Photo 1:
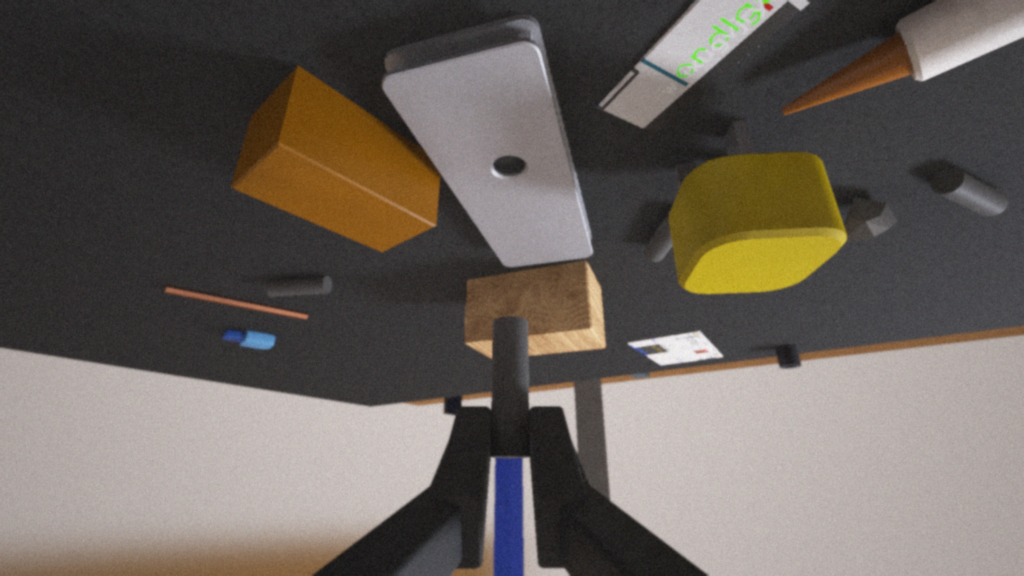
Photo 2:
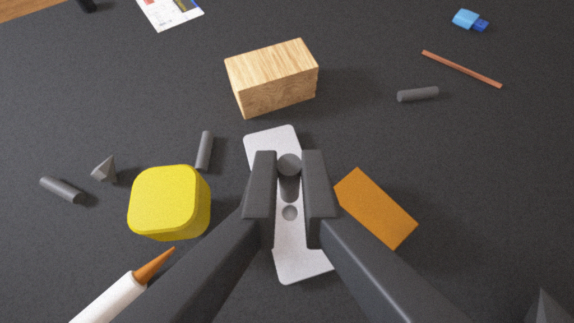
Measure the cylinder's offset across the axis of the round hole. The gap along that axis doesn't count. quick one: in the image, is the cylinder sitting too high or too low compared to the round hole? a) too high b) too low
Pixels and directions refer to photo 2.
b
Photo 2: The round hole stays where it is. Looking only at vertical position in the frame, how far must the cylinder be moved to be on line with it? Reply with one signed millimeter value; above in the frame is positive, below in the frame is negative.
+5.6 mm
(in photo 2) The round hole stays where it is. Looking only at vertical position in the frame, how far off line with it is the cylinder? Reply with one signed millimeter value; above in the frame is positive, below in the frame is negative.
-5.6 mm
